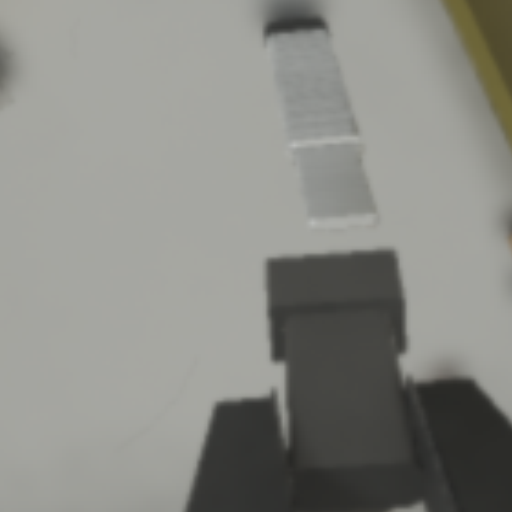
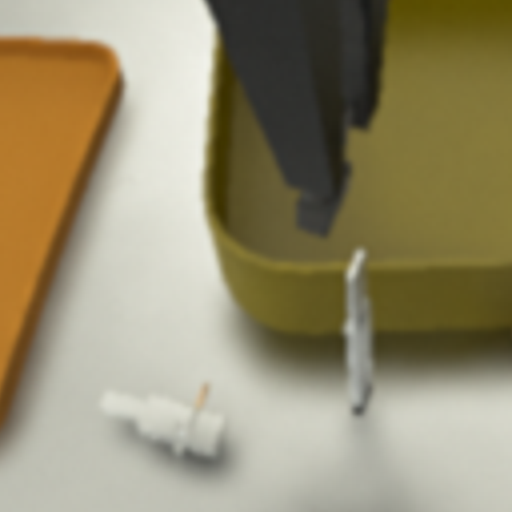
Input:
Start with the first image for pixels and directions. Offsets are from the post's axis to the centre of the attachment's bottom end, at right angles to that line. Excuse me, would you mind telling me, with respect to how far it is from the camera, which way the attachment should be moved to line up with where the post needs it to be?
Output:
Farther from the camera

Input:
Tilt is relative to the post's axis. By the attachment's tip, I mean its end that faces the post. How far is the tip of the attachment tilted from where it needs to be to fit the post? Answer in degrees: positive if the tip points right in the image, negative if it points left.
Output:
+3.2°

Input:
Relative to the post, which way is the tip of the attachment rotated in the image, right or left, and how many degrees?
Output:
Right, 3.2 degrees

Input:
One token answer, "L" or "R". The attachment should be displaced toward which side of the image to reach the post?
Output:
R

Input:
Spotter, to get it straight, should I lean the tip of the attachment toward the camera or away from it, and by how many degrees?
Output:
Away from the camera, 6.2°

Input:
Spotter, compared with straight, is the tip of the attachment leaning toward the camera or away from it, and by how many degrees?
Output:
Toward the camera, 6.2°
